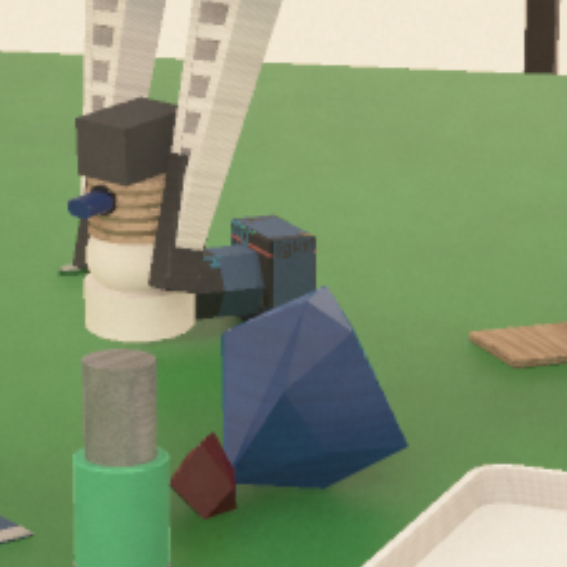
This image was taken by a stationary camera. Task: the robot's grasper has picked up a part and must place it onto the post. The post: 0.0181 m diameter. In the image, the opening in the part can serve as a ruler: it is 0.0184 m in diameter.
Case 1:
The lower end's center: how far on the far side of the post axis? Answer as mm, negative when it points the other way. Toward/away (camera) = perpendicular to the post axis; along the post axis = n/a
-14
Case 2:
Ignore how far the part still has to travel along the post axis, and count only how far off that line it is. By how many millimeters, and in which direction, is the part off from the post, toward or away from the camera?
14 mm toward the camera
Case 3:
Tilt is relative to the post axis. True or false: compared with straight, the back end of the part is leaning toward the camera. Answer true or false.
true
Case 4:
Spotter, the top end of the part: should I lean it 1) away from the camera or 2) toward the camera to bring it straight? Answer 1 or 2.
1
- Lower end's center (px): (140, 323)
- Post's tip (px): (118, 359)
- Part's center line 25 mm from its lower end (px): (136, 223)
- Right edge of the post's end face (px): (156, 358)
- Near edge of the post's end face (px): (119, 369)
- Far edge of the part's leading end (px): (139, 304)
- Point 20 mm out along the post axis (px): (117, 279)
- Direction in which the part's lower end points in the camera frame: [0.00, 0.92, 0.39]
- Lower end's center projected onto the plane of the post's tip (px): (141, 375)
